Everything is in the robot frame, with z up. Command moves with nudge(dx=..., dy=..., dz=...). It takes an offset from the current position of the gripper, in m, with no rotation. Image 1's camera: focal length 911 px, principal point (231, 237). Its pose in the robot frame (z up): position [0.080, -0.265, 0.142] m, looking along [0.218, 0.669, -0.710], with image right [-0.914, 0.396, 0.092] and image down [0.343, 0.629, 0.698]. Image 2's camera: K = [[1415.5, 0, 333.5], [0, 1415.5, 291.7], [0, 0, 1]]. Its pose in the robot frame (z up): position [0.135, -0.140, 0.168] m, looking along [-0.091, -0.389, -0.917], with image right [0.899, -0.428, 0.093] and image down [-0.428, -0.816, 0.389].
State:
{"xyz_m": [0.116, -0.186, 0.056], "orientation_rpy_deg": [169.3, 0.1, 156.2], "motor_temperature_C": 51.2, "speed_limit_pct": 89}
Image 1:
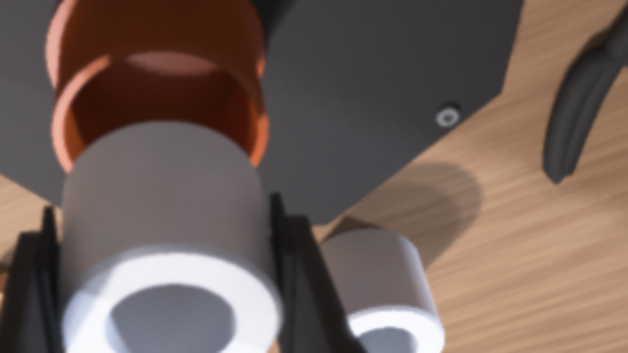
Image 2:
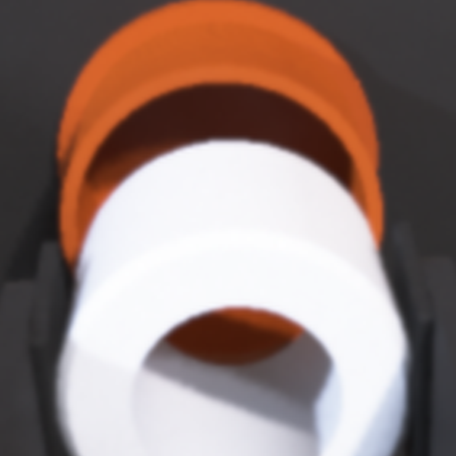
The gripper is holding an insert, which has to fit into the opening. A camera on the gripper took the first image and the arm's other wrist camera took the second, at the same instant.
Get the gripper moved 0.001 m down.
nudge(dx=0.000, dy=0.000, dz=-0.001)

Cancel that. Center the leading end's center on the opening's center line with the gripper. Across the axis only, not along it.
nudge(dx=0.000, dy=0.001, dz=0.000)
